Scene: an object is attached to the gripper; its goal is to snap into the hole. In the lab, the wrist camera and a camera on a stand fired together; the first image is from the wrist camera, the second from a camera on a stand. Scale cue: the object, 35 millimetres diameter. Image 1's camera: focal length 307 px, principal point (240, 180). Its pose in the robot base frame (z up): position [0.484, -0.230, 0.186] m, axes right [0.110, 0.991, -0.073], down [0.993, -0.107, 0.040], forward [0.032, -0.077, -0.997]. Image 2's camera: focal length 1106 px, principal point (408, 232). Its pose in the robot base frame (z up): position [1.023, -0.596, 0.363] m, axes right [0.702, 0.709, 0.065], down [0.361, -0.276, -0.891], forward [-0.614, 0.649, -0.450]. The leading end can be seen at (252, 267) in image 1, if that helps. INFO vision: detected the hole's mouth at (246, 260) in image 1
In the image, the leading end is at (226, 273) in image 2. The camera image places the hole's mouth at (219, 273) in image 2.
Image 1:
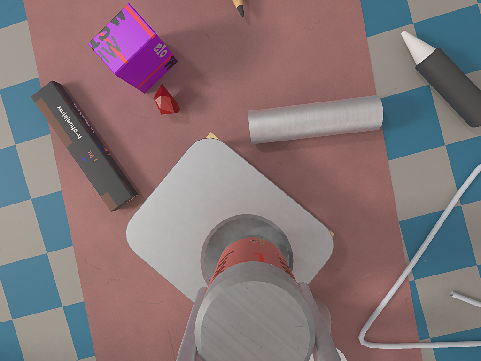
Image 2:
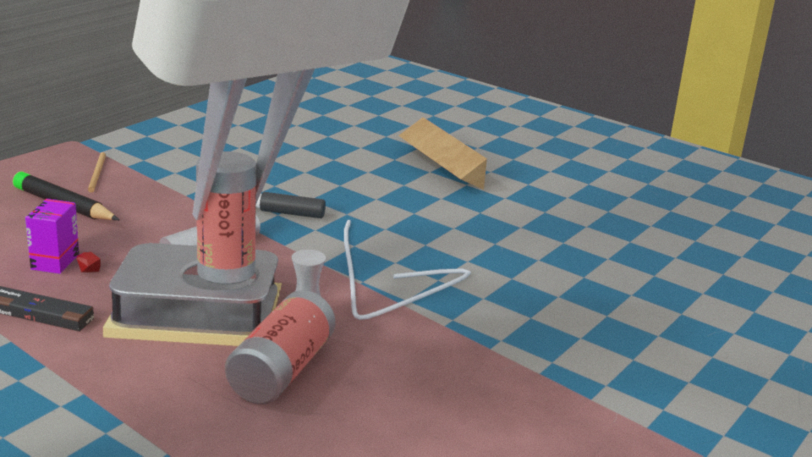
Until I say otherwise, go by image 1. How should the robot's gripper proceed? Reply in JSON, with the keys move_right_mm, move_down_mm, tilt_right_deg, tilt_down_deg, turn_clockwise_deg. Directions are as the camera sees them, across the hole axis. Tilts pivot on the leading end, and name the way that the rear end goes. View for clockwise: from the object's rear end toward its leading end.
{"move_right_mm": -2.8, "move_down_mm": -3.5, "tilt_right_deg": 0, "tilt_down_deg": 0, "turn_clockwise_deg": 0}
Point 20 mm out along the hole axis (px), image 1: (246, 271)
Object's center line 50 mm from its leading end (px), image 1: (253, 303)
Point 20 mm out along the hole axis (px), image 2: (219, 243)
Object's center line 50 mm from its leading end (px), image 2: (226, 197)
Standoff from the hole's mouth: 0.3 mm
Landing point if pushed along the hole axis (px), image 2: (226, 274)
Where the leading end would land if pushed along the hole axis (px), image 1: (252, 267)
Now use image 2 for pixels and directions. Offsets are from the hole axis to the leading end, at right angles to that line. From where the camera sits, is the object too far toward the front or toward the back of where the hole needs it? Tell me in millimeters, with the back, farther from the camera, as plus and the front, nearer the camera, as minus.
-1.6 mm
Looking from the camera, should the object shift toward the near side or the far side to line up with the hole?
Far side
